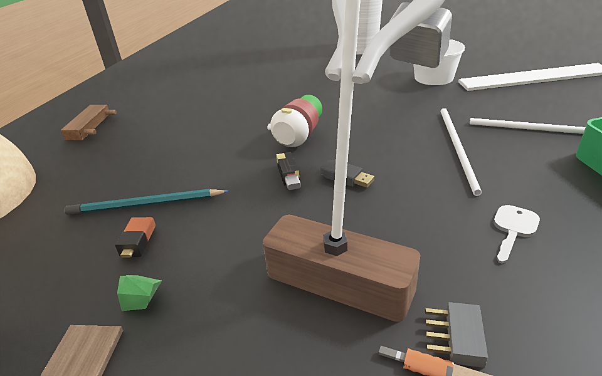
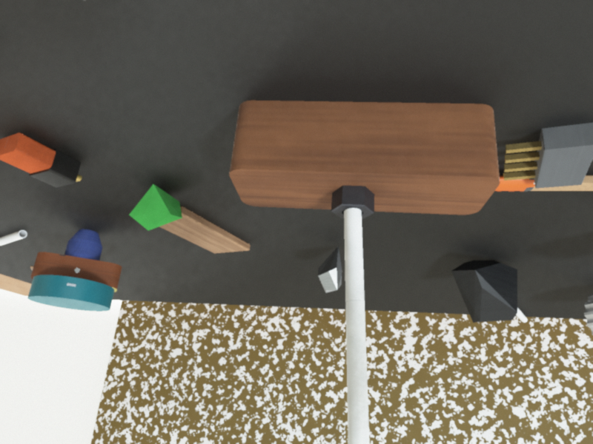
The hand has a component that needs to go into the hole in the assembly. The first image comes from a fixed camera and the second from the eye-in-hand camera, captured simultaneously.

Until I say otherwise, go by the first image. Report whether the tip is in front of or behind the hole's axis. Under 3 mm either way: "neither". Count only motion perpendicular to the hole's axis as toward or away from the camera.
neither

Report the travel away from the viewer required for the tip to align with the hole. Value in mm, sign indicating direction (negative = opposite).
-1.6

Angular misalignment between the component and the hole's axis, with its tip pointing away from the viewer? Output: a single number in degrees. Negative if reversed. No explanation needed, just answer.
-1

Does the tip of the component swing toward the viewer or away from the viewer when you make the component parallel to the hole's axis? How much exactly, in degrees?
1° away

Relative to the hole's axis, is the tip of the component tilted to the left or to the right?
Left

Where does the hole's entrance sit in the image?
(335, 237)

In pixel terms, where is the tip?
(336, 235)

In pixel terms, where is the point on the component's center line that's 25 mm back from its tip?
(338, 201)

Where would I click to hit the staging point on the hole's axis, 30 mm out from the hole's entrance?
(334, 197)

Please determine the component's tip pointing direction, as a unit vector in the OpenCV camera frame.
[-0.01, 0.82, 0.57]

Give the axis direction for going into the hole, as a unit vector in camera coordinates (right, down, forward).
[0.07, 0.81, 0.59]

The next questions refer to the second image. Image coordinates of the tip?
(352, 211)

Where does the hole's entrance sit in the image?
(352, 212)

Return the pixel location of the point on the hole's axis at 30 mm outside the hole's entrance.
(349, 294)

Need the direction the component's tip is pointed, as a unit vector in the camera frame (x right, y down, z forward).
[0.03, -0.91, 0.41]

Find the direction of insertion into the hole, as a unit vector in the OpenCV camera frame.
[0.08, -0.93, 0.35]

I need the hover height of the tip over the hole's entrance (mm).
0.4

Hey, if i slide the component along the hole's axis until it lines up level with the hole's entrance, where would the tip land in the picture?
(352, 210)

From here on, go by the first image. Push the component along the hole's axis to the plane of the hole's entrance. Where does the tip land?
(336, 235)
